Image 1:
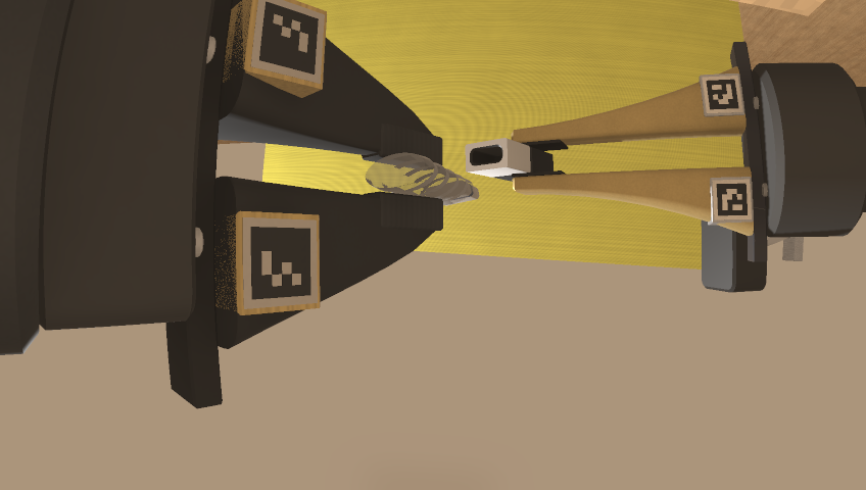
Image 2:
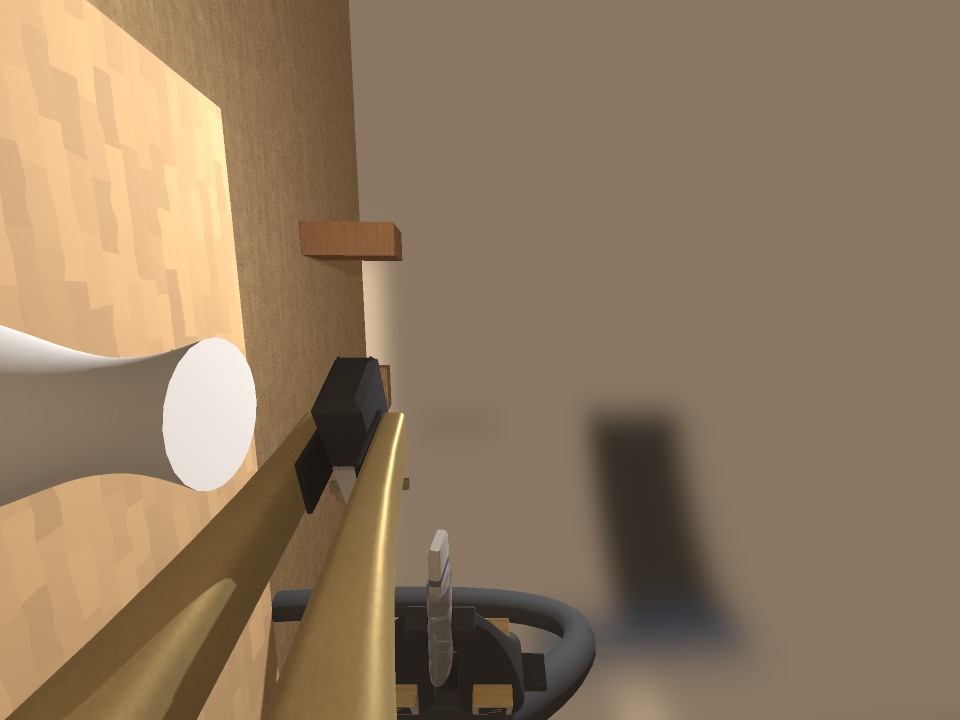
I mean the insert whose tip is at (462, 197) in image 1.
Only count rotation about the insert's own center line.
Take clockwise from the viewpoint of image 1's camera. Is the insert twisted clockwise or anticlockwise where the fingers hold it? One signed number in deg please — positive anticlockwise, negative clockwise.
+10
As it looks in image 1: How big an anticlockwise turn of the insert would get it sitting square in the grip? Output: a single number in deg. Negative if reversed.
-10
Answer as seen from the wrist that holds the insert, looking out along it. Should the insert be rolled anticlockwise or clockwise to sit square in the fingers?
Clockwise
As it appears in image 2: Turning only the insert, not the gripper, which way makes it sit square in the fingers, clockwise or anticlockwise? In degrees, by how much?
10 deg anticlockwise
